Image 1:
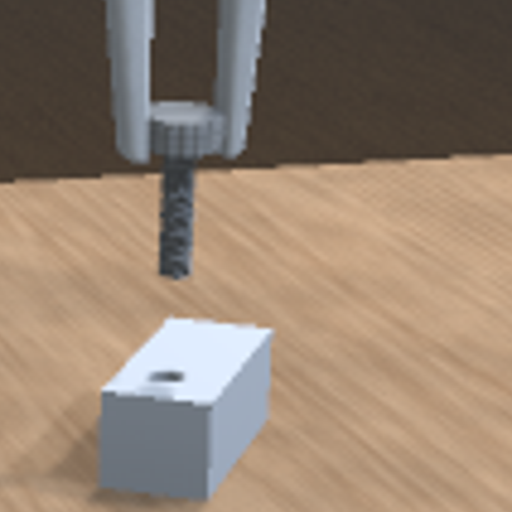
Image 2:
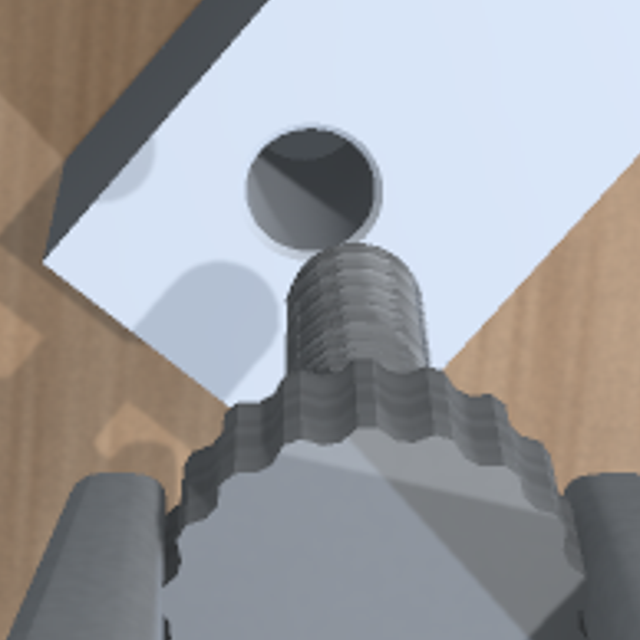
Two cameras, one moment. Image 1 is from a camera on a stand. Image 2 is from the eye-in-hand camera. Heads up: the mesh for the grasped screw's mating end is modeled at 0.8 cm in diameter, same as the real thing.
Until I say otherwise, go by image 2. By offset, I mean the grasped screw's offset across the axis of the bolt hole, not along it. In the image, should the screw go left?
Yes

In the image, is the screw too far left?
No

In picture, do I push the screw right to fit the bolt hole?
No

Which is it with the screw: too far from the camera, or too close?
Too close to the camera, 0.7 mm.

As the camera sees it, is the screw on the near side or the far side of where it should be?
the near side

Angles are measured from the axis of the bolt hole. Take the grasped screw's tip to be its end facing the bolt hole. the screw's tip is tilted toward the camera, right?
yes
